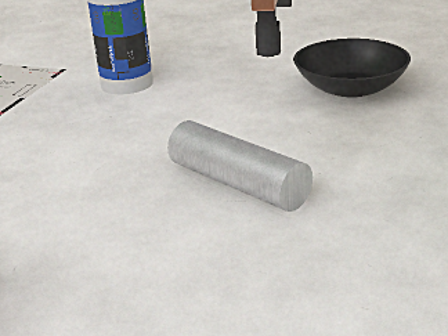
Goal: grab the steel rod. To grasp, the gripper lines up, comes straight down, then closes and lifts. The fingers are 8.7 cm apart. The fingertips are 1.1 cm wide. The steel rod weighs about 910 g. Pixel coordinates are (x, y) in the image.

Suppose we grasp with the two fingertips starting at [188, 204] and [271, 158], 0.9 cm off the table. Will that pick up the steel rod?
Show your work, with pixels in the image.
Way in: clear.
The fingers overlap it by 2.7 cm from their tips.
Width at the pads: 3.5 cm
Once gripped, the pads press on it head-on.
Weight: about 910 g
Center of mass: [237, 163], 0.4 cm horizontally from the middle of where it's gripped
The pads can hold that.
Answer: Yes.
